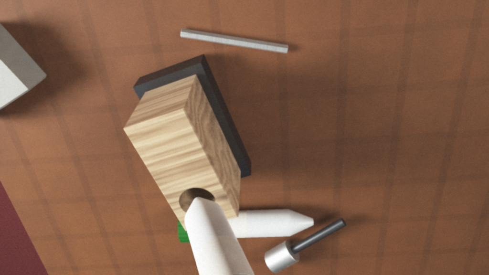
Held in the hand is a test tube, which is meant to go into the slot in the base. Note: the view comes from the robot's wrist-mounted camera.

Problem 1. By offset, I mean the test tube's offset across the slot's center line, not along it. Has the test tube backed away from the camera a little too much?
No
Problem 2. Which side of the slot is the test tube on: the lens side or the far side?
the lens side
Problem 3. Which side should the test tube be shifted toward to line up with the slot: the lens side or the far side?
the far side
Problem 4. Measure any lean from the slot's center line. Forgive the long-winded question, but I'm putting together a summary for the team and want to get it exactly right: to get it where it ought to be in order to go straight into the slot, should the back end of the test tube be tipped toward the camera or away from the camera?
Away
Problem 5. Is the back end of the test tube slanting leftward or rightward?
It slants rightward.
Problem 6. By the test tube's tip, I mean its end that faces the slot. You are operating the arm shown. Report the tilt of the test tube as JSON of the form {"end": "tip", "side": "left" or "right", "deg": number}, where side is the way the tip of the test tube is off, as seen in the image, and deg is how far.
{"end": "tip", "side": "left", "deg": 15.6}
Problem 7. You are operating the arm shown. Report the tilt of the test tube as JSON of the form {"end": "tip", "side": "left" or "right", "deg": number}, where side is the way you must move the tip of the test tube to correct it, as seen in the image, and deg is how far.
{"end": "tip", "side": "right", "deg": 15.6}
